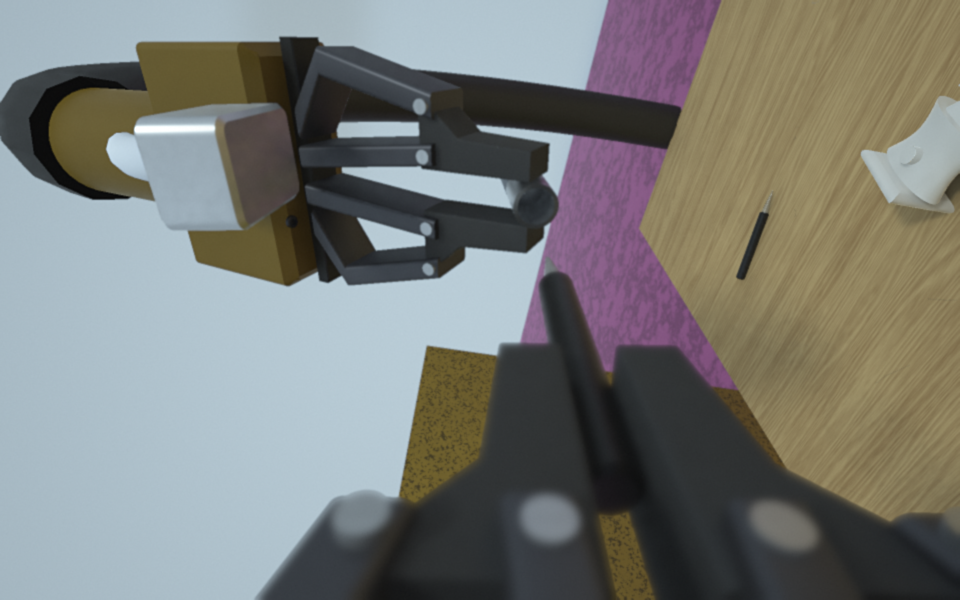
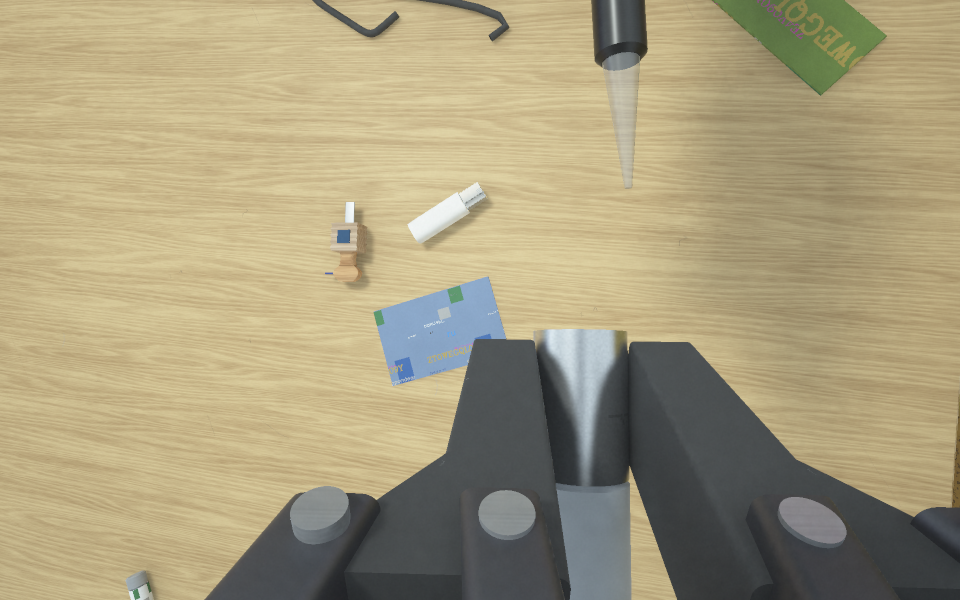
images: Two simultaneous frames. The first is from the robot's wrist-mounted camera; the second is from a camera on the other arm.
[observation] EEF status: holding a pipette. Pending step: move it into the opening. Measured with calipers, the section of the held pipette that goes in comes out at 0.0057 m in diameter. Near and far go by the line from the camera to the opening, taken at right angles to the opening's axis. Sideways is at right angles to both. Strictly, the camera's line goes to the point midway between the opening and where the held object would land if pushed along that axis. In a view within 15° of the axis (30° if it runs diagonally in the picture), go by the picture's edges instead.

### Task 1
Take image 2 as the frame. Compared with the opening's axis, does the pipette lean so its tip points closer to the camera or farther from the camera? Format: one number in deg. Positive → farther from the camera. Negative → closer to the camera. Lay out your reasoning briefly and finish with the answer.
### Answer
Tip at (628, 188)
20 mm back along its center line: (621, 60)
If it were straight, that would be at (626, 67)
The difference has a component of 7.9 px closer to the camera
At about 3.59 px/mm, that's 7.9 / 3.59 = 2.2 mm
Its back end leans asin(2.2 / 20) = 6° that way, so its tip points farther from the camera
Answer: +6
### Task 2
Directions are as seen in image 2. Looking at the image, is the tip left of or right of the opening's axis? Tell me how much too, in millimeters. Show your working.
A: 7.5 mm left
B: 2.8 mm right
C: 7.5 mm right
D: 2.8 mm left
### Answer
Tip at (628, 188), opening at (579, 331)
Gap along the axis ≈ 22.5 mm
Pushed straight in, it lands at (630, 332)
Its miss has a component of 51.0 px right
Scale that way ≈ 6.82 px/mm
Offset = 51.0 / 6.82 = 7.5 mm
Answer: C
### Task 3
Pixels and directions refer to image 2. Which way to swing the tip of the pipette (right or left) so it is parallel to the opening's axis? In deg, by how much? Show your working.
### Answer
Tip at (628, 188)
20 mm back along its center line: (621, 60)
If it were straight, that would be at (626, 67)
The difference has a component of 5.9 px left
At about 6.62 px/mm, that's 5.9 / 6.62 = 0.9 mm
Its back end leans asin(0.9 / 20) = 3° that way, so its tip points right
Answer: 3° left
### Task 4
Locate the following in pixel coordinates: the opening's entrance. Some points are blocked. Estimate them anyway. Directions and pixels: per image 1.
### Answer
(536, 206)
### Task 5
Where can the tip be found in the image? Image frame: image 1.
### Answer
(547, 258)
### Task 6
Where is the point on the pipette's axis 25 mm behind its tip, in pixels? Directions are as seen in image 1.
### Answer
(557, 294)
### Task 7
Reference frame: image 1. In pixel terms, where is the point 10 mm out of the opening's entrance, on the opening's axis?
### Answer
(541, 216)
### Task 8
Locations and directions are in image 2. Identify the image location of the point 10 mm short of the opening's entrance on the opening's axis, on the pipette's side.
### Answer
(579, 266)
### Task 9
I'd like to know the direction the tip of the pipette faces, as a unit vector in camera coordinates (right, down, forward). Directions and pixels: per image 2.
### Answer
[0.05, 1.00, -0.01]
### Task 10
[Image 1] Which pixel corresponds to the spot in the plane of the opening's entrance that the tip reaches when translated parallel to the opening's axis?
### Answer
(534, 230)
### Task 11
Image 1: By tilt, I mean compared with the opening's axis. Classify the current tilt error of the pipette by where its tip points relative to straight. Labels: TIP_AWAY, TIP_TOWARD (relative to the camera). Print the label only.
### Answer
TIP_AWAY
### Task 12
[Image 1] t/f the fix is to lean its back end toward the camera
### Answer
false
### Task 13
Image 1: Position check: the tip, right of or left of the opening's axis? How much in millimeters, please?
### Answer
3.6 mm left
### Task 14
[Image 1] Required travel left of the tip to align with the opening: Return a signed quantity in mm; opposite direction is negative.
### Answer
-3.6
